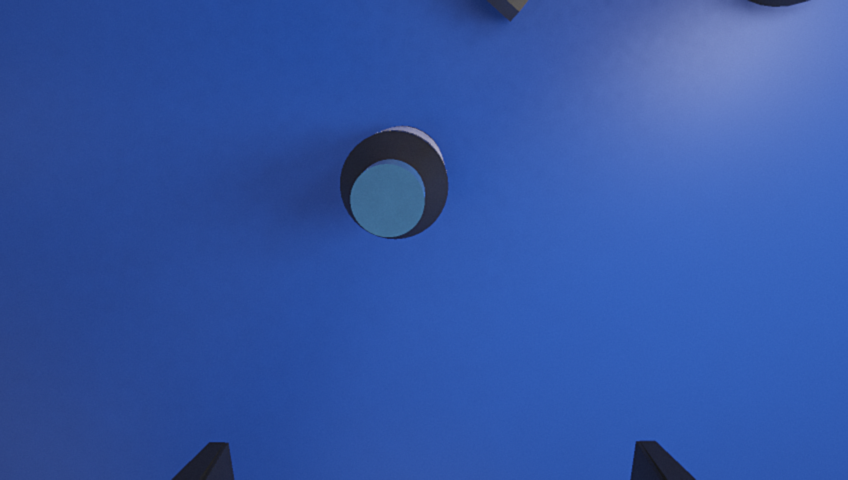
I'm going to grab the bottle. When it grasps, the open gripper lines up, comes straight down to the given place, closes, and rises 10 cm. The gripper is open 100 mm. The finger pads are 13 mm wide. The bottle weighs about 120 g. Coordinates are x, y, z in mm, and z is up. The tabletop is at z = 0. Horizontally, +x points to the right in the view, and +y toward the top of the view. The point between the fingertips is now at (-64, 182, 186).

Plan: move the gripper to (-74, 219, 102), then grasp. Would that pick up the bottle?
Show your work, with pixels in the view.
Open fingertips: (284, 233) and (528, 231)
Their height above the table: 102 mm
Way in: clear.
The fingers overlap it by 10 mm from their tips.
They meet a corner or a slope.
That's too steep for friction to hold.
Answer: No.

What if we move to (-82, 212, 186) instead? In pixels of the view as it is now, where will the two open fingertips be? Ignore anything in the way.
(143, 356) and (573, 354)
